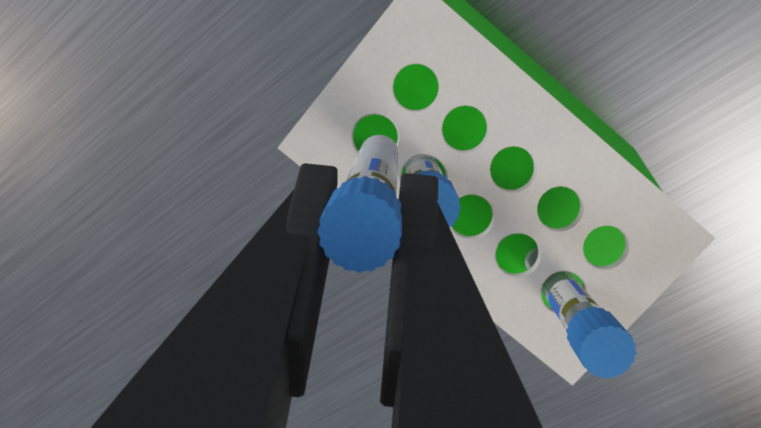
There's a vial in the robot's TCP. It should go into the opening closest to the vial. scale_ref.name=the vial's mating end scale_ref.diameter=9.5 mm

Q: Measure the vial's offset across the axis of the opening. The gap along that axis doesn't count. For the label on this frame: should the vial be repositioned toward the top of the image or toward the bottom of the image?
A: Top
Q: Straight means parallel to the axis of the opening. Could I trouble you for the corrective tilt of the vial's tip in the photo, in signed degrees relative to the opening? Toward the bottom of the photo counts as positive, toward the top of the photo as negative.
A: +2°
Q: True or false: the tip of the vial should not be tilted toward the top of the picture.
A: True
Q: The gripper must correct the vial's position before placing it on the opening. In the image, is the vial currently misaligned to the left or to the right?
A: To the right
